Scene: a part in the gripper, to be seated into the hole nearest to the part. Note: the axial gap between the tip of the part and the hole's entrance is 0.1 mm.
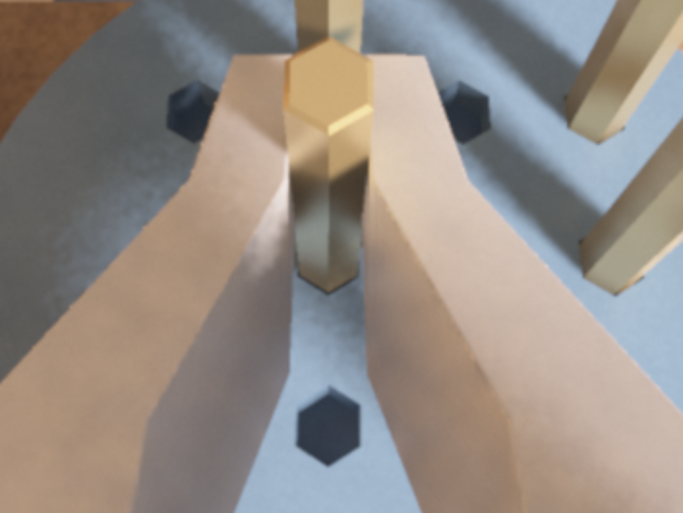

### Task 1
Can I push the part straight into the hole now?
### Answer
Yes. It's lined up and straight, so push it straight in.
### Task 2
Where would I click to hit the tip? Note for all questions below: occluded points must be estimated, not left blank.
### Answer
[328, 258]
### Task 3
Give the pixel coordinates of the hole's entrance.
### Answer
[328, 258]
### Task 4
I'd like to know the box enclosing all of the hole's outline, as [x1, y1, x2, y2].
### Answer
[297, 224, 359, 293]
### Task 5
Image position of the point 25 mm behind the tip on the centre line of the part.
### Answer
[328, 197]
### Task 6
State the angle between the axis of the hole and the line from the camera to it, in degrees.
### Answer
12
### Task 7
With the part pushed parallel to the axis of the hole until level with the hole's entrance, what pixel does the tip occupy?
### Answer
[328, 259]
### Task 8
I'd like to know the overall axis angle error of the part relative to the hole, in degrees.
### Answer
0
